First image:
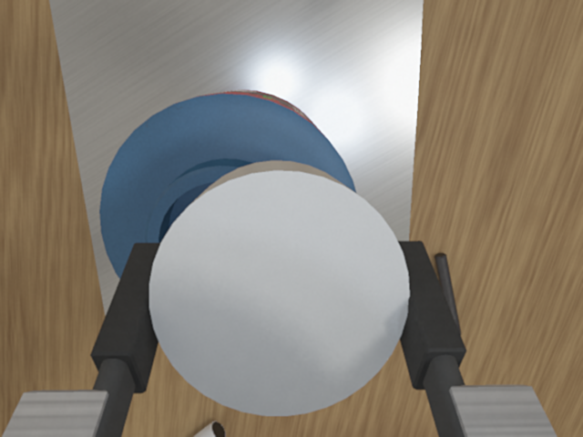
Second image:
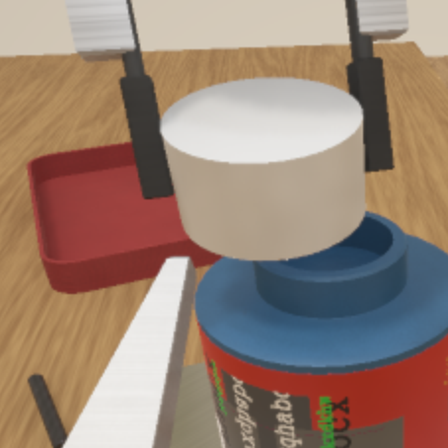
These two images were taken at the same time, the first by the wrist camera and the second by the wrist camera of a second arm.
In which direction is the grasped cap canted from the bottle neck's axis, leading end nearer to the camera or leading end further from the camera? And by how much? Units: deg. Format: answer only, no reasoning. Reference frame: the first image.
6.3° further
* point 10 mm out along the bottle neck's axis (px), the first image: x=221, y=258
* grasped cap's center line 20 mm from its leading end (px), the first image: x=279, y=283
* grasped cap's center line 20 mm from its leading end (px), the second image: x=267, y=150
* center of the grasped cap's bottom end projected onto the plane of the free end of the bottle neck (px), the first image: x=277, y=241
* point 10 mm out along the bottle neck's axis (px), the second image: x=327, y=212
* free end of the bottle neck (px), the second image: x=329, y=239
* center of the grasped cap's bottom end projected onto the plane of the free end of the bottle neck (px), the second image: x=279, y=248
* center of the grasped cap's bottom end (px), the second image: x=275, y=209
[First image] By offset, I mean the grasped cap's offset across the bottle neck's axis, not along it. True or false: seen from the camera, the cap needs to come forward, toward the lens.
False
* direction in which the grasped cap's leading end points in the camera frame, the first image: [-0.04, -0.19, 0.98]
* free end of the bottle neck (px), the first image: x=225, y=246
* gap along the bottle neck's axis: 14.2 mm
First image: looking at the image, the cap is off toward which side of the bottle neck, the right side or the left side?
the right side
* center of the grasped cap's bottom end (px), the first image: x=277, y=259
